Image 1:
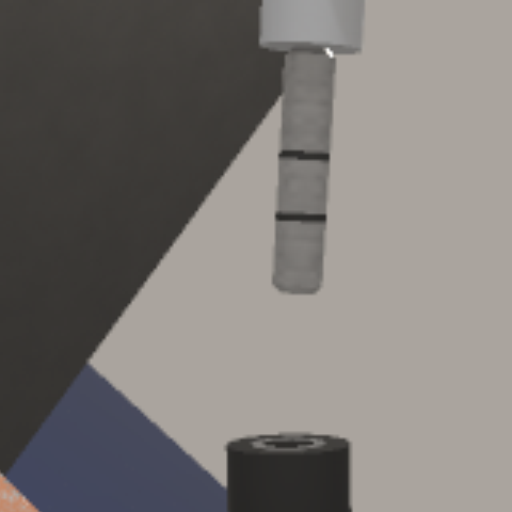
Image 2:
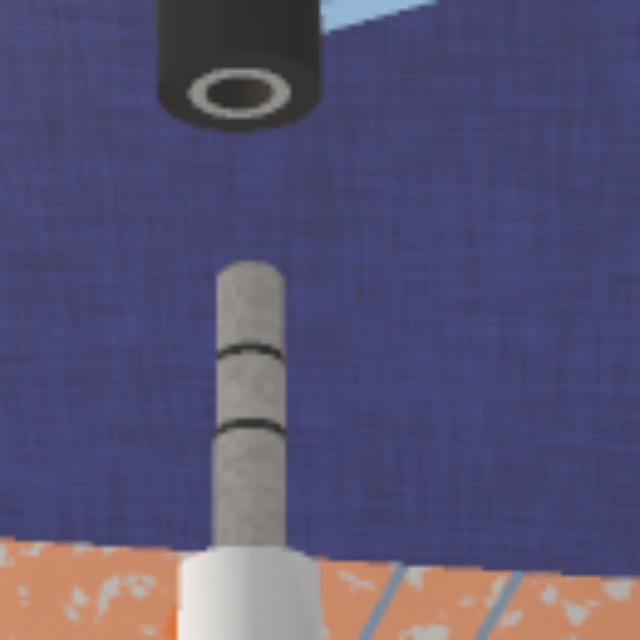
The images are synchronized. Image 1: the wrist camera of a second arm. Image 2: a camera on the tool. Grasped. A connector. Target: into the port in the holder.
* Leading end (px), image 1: x=296, y=293
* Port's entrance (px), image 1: x=288, y=443
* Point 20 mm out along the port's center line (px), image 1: x=285, y=289
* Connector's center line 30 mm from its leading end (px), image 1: x=310, y=48
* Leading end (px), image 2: x=250, y=271
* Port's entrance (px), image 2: x=239, y=93
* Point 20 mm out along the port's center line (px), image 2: x=243, y=283
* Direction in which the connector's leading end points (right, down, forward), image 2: [0.00, -0.94, 0.34]
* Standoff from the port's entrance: 19.6 mm
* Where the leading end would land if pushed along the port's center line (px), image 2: x=246, y=84
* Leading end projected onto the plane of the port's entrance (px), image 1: x=299, y=444
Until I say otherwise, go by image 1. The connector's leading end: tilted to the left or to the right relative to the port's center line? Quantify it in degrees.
Left, 4°
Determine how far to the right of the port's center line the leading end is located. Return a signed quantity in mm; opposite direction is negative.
1.4
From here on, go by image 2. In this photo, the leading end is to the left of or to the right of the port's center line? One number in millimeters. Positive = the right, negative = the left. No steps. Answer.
0.7
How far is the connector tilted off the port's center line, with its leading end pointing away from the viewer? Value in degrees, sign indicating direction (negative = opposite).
4
